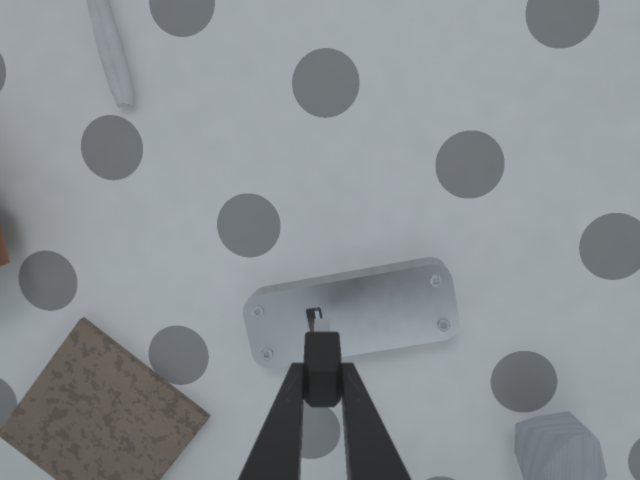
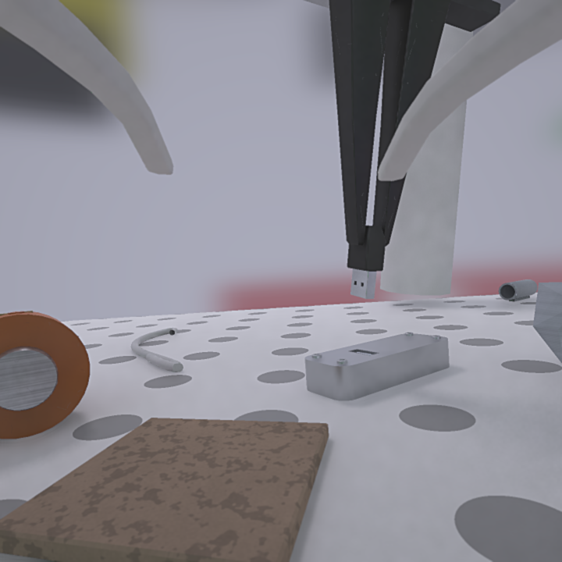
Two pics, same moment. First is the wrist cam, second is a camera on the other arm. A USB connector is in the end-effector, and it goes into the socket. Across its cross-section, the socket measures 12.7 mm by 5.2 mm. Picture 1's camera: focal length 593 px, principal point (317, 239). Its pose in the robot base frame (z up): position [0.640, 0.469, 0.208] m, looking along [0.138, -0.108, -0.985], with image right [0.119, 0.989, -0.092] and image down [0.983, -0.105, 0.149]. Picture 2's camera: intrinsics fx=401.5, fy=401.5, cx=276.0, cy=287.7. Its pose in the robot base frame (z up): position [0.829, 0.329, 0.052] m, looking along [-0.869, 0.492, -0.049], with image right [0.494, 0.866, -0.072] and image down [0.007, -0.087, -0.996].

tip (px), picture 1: (321, 336)
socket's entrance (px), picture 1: (316, 325)
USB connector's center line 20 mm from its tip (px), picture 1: (322, 368)
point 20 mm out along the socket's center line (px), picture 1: (310, 344)
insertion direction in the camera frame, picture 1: [0.09, -0.15, 0.98]
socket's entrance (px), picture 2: (363, 352)
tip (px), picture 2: (362, 296)
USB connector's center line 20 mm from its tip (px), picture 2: (366, 251)
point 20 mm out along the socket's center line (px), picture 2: (360, 305)
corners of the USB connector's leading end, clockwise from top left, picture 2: (350, 294), (358, 294), (374, 298), (365, 298)
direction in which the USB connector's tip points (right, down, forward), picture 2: [-0.06, 0.99, 0.13]
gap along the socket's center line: 23.5 mm
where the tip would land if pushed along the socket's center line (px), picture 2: (365, 349)
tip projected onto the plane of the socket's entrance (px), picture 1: (327, 315)

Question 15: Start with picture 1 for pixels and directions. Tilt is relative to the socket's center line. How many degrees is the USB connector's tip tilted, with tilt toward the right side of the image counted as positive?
-7°

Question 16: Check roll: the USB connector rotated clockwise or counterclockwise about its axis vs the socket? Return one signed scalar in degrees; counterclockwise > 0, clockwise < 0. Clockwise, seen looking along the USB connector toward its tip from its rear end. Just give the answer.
-12

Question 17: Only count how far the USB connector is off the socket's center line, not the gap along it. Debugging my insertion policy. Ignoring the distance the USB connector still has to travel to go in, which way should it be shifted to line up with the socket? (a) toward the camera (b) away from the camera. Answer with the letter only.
b

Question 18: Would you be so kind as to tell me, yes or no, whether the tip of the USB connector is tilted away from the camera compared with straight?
No
